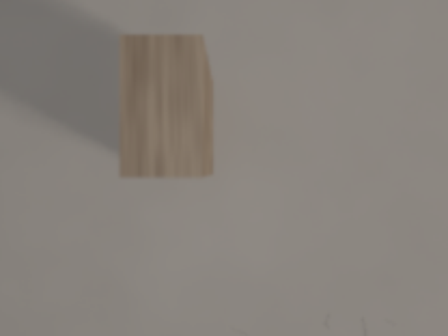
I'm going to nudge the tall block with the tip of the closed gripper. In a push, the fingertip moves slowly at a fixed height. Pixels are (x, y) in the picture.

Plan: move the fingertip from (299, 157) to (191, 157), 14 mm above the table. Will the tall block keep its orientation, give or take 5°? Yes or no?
No
